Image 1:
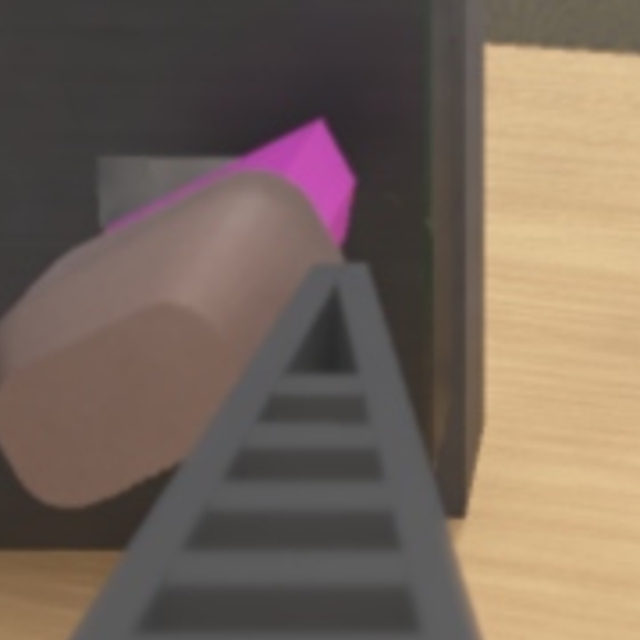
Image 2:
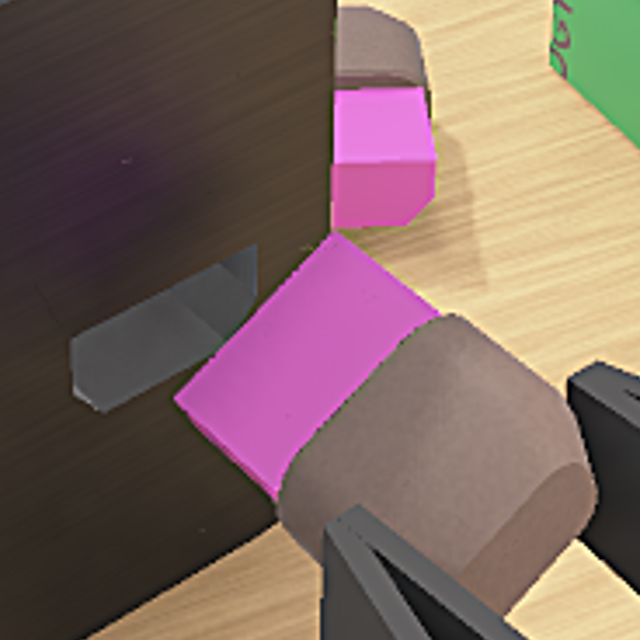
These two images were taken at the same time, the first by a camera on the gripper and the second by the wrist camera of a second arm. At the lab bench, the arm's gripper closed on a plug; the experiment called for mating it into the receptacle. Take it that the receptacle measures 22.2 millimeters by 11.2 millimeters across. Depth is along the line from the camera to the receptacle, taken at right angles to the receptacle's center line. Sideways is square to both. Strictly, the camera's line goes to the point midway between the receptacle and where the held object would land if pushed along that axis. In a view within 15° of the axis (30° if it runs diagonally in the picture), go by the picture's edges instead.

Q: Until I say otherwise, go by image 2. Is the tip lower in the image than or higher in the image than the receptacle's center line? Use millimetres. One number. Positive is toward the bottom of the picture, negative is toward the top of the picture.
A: -6.2
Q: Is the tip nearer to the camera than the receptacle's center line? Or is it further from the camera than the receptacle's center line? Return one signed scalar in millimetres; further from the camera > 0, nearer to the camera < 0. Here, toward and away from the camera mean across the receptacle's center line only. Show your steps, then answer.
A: Image 2: tip at (273, 339), receptacle at (167, 334)
Image 1: tip at (244, 221), receptacle at (213, 213)
Let g be the gap along the axis, d the offset away from image 2's camera, and s the offset downward in image 2
s ≈ -6.2 mm
In image 2 it looks 7.8 mm out along the axis: 0.8 g + 0.59 d + 0.01 s = 7.8
In image 1 it looks 2.7 mm across the axis (right is positive): 0.94 d - 0.33 s = 2.7
Solving: g = 9.3 mm, d = 0.7 mm
So: 0.7
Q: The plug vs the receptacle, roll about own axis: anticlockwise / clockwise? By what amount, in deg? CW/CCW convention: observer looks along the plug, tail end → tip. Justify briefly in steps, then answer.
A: Across its tip, its midline runs from (193, 423) to (352, 257)
Matched to the receptacle, that would run from (182, 389) to (360, 291)
So it's rolled about 28° anticlockwise
So: 28° anticlockwise
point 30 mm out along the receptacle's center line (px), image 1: (103, 360)
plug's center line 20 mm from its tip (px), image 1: (176, 320)
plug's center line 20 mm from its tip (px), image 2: (417, 461)
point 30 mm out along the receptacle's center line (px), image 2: (375, 519)
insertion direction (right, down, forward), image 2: [-0.61, -0.41, 0.68]
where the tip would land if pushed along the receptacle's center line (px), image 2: (212, 287)
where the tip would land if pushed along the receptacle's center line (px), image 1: (269, 184)
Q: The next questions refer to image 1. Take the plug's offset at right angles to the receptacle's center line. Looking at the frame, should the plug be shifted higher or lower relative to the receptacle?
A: Lower
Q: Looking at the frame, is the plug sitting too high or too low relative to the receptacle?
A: Too high
